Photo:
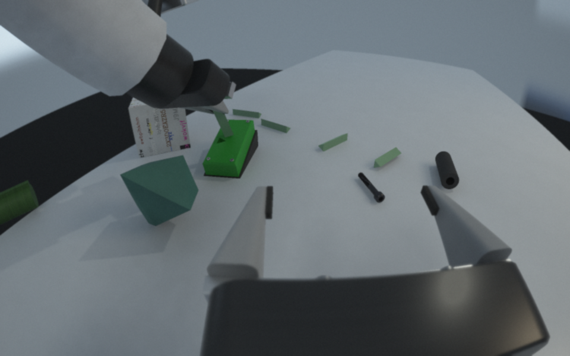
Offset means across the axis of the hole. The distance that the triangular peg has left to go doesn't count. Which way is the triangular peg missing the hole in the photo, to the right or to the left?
It's missing it to the right.
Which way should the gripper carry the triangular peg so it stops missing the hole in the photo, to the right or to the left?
It should carry it to the left.
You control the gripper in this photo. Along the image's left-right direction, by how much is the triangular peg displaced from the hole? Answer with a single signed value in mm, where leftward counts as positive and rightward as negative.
-11.3 mm
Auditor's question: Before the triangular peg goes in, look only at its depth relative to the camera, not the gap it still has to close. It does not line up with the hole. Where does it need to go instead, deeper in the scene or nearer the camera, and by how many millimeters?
Nearer the camera, 5.4 mm
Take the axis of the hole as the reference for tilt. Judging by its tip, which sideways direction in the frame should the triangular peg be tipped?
Left
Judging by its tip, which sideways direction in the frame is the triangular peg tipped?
Right
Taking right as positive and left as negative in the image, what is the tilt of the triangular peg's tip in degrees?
10.6°
